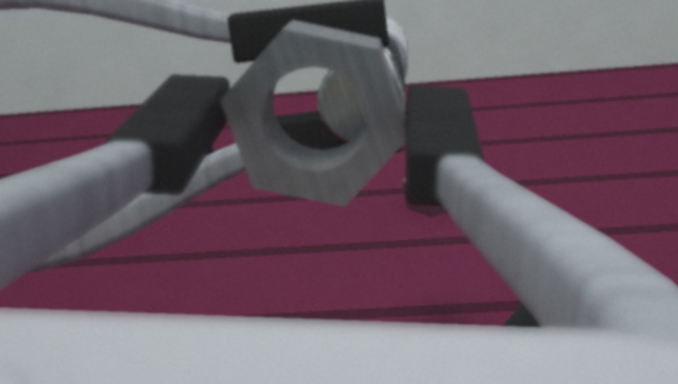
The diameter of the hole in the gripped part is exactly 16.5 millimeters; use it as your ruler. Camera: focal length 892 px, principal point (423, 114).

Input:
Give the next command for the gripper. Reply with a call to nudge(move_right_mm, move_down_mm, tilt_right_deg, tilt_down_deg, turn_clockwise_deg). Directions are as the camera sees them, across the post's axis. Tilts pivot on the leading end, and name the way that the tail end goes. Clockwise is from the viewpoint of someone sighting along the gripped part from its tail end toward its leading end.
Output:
nudge(6.4, 1.2, 0, -1, 0)
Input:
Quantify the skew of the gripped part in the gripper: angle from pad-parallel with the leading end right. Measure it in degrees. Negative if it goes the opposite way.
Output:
0
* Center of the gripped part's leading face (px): (321, 102)
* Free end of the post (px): (361, 102)
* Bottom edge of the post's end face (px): (361, 141)
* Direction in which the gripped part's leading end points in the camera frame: [-0.03, -0.20, 0.98]
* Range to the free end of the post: 15.9 cm
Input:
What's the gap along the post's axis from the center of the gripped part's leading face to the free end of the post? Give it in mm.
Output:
Unclear when looking along the axis: roughly 0 to 15 mm. A side view would help.
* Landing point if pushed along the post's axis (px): (325, 95)
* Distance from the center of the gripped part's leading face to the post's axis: 6.5 mm
